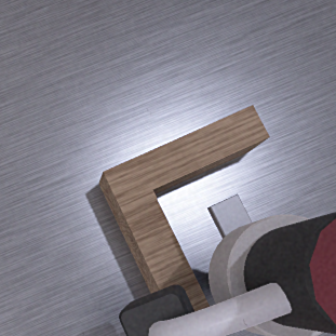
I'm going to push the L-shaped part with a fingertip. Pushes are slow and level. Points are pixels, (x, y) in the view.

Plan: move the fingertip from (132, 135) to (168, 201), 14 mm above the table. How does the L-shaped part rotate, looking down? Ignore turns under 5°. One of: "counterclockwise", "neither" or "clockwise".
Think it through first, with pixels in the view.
In the view, it goes mostly down.
The center of mass is at (171, 203).
The push's line passes through the center of mass.
Pushing down, through the center of mass, slides it with almost no turn.
Answer: neither
